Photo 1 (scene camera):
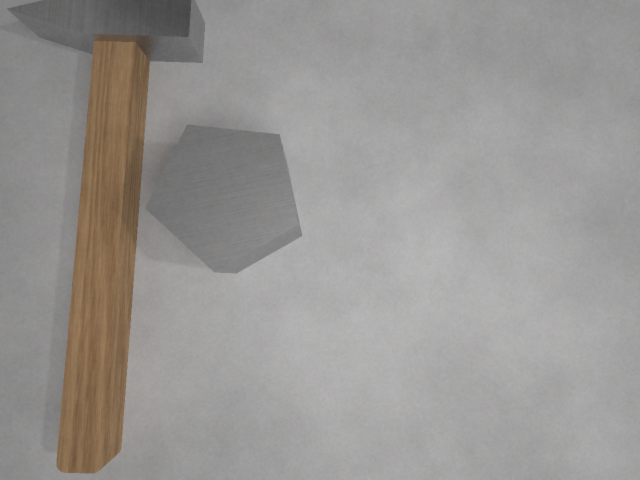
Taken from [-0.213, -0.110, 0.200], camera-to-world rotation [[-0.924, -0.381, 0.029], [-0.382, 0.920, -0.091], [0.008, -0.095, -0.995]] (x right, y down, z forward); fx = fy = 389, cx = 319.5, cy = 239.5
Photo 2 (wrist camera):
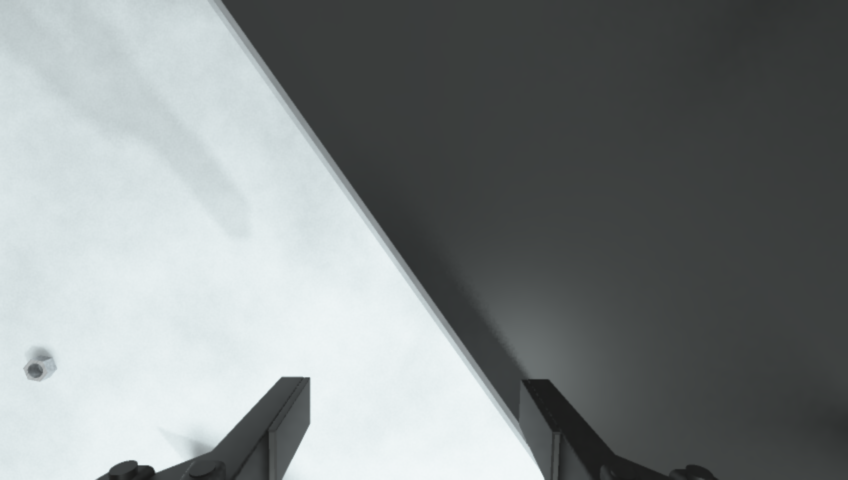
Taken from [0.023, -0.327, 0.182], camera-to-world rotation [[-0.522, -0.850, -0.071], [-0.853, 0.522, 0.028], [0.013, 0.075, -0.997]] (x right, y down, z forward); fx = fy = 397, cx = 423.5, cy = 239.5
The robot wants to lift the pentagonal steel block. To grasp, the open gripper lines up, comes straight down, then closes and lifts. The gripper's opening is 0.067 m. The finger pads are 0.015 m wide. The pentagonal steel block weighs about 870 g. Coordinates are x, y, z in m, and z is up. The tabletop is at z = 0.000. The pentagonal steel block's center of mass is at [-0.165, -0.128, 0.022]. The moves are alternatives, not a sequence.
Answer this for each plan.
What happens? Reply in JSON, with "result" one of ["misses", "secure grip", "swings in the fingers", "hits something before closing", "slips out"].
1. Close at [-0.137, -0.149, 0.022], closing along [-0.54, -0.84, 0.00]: {"result": "slips out"}
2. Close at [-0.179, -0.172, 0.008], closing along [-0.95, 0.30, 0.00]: {"result": "misses"}
